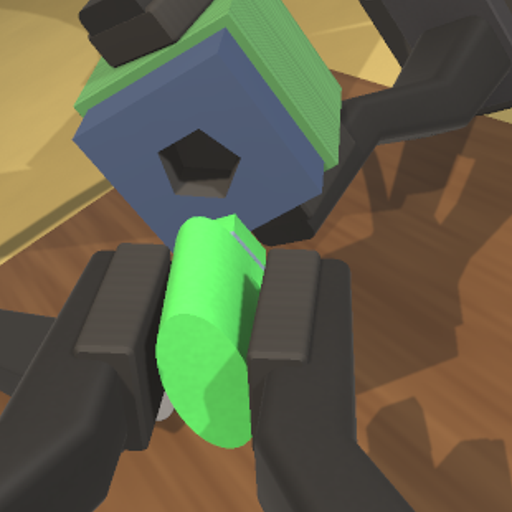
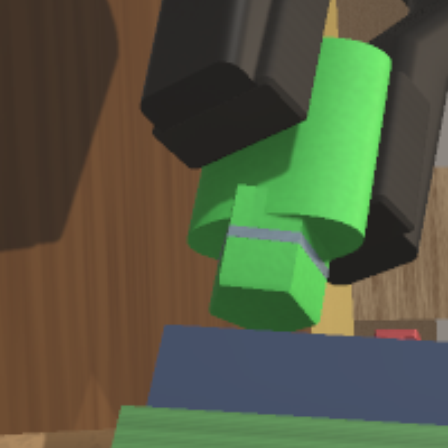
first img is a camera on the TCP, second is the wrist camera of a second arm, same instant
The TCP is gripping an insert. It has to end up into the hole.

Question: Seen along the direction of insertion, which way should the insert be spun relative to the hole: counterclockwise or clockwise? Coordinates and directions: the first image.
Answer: It should be spun counterclockwise.
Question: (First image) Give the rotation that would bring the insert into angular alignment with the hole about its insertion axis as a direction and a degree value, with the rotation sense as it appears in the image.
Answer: anticlockwise 16 deg
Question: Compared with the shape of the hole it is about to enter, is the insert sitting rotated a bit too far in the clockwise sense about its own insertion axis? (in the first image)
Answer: Yes
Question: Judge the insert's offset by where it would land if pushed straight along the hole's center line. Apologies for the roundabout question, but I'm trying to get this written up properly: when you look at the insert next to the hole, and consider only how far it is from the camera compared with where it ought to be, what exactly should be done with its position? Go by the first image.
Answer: Move it closer to the camera
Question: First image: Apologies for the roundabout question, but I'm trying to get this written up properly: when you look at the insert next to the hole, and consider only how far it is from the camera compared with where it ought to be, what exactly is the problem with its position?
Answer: It's too far from the camera
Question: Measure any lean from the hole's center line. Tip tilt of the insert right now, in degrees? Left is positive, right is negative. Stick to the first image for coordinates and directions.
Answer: +3°
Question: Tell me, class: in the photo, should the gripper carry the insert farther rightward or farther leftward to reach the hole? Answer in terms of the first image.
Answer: It should carry it farther leftward.
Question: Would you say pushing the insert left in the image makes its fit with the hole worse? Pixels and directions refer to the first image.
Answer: No
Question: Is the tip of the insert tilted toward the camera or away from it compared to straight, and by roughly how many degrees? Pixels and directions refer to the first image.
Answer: Away from the camera, 6°
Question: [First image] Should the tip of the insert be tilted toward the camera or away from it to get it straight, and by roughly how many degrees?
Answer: Toward the camera, 6°
